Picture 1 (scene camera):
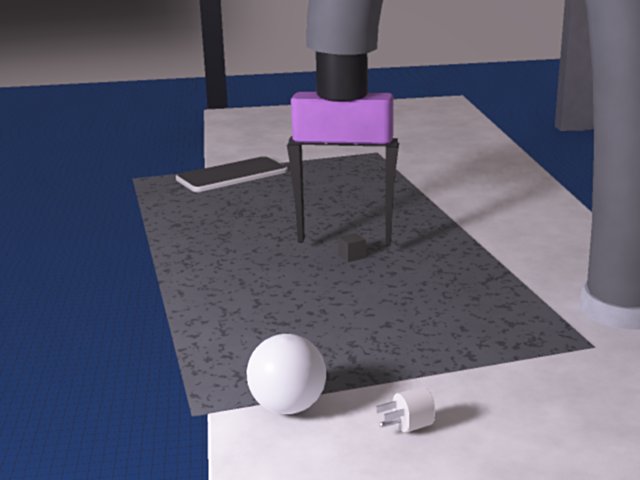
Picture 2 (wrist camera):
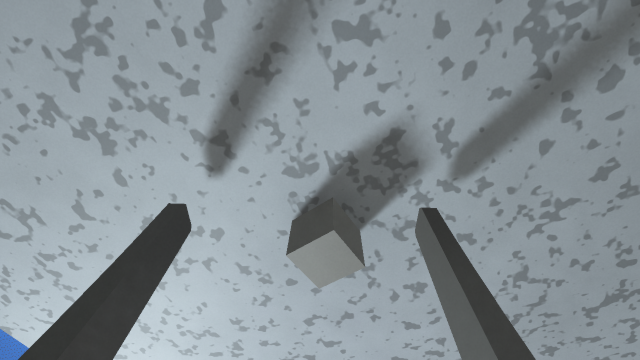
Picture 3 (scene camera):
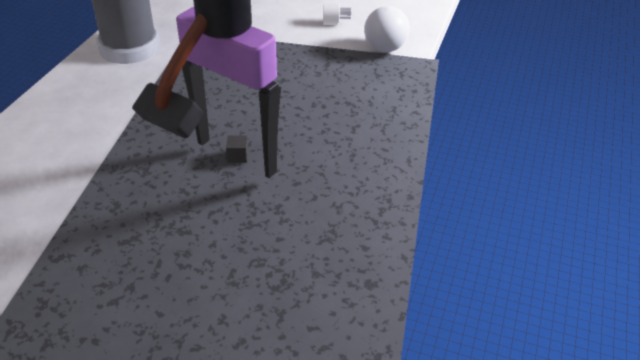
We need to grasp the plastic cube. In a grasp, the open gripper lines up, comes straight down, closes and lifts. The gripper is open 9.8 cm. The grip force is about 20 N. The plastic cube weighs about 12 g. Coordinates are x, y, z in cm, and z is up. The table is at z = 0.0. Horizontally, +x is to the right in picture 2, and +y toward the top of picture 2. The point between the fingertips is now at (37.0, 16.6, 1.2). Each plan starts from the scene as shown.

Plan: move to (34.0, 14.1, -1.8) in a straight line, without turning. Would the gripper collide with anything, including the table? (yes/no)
yes

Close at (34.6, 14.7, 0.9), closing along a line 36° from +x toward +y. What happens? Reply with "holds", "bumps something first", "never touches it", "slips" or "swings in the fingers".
slips

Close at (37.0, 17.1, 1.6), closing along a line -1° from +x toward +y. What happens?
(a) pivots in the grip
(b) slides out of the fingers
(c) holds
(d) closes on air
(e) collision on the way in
b

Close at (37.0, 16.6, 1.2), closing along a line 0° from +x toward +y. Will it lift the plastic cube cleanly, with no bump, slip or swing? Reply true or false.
false

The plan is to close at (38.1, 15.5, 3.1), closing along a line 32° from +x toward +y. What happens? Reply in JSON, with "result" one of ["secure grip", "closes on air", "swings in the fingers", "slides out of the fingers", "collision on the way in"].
{"result": "closes on air"}
